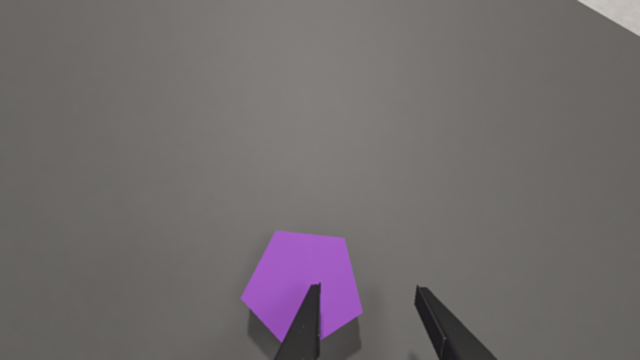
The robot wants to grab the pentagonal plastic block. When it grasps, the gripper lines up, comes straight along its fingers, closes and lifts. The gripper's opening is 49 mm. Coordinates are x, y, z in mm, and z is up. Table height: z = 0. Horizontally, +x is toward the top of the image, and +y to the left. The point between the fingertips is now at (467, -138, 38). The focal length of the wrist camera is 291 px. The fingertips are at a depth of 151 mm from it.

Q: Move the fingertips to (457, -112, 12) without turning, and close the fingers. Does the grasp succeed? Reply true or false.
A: false

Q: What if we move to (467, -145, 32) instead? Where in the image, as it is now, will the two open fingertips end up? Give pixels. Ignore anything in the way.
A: (332, 292) and (424, 295)

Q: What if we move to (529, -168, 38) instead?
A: (369, 182) and (449, 184)
